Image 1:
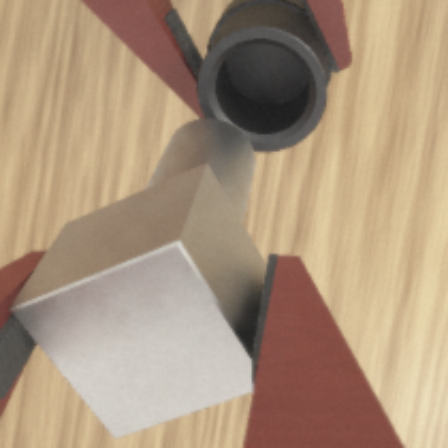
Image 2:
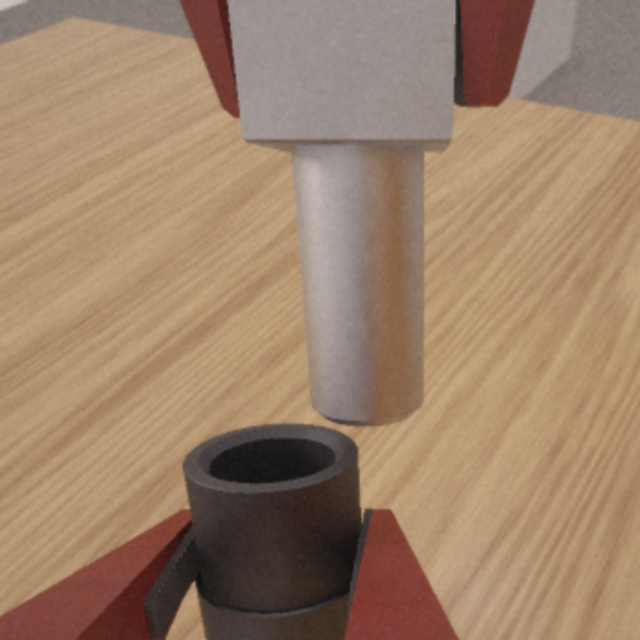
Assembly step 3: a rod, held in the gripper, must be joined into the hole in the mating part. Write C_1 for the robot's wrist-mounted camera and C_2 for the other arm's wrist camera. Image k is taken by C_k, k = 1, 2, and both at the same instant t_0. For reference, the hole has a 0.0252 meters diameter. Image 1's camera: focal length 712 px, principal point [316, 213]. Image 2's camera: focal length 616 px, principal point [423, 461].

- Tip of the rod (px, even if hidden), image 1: [212, 157]
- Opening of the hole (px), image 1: [262, 92]
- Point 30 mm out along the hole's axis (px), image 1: [250, 137]
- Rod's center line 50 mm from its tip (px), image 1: [176, 257]
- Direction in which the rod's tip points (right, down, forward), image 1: [0.02, -0.48, 0.88]
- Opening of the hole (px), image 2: [272, 452]
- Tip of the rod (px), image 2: [368, 410]
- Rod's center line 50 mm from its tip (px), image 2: [358, 145]
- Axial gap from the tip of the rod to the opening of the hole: 5.9 mm
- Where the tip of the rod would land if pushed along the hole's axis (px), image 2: [369, 436]
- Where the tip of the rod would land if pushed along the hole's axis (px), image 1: [215, 148]

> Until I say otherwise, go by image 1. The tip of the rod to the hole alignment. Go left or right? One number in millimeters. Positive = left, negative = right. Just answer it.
-7.6

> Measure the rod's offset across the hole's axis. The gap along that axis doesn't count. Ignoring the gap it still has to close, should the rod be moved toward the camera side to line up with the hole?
Yes

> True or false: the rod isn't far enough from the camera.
False
